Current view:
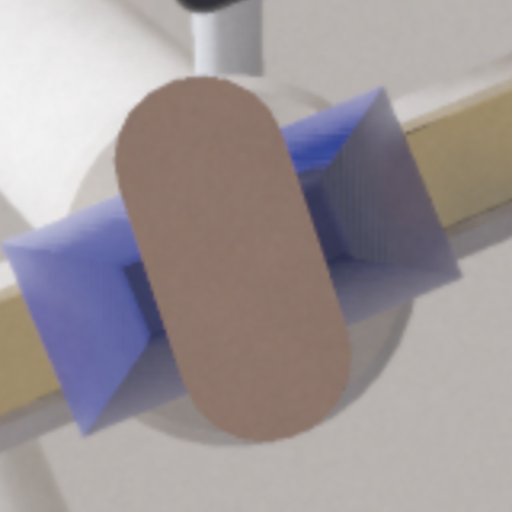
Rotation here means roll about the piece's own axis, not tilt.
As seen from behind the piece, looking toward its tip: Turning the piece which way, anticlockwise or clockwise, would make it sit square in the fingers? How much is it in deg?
4 degrees clockwise
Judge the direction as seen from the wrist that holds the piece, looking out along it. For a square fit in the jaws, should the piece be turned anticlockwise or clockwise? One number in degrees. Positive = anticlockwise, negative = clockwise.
-4
